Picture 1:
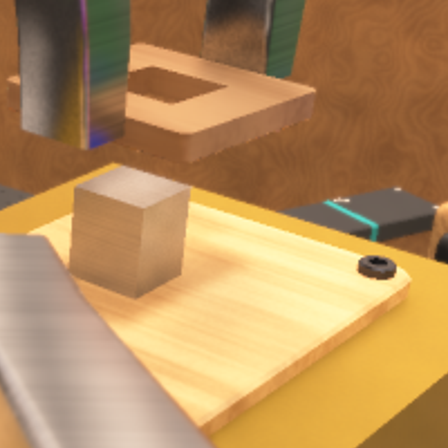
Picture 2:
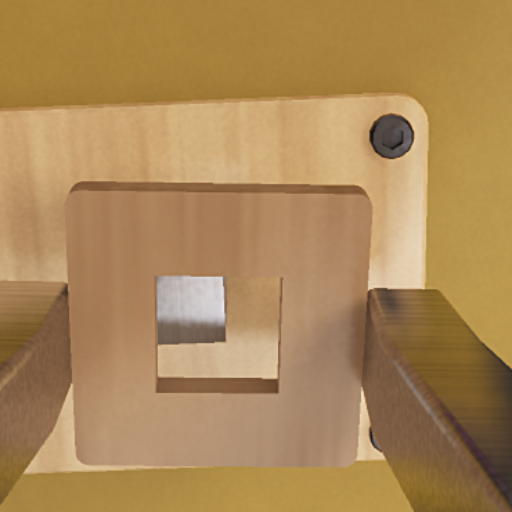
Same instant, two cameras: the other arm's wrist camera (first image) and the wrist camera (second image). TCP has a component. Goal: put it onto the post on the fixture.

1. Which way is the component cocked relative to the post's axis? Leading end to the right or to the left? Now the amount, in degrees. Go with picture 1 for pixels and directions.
0 deg
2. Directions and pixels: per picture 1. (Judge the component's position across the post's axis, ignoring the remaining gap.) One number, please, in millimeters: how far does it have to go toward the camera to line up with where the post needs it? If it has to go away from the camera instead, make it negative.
+5.6 mm
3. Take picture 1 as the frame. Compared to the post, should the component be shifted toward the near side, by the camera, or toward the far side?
Toward the near side, 5.6 mm.
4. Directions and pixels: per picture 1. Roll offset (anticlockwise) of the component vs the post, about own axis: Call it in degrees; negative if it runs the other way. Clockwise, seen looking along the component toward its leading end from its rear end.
-3
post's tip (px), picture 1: (133, 186)
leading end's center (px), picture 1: (158, 112)
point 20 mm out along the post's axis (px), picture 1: (144, 67)
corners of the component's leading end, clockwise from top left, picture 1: (1, 107), (138, 68), (315, 117), (183, 166)
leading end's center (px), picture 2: (218, 322)
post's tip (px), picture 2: (173, 298)
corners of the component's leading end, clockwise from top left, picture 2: (69, 180), (368, 184), (352, 449), (80, 448)
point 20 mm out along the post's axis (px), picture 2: (164, 355)
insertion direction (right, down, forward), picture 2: [-0.01, -0.37, 0.93]
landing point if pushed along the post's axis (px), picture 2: (219, 292)
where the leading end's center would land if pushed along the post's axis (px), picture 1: (152, 175)
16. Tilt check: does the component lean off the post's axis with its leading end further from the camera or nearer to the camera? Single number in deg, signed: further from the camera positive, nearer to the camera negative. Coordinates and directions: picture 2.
0
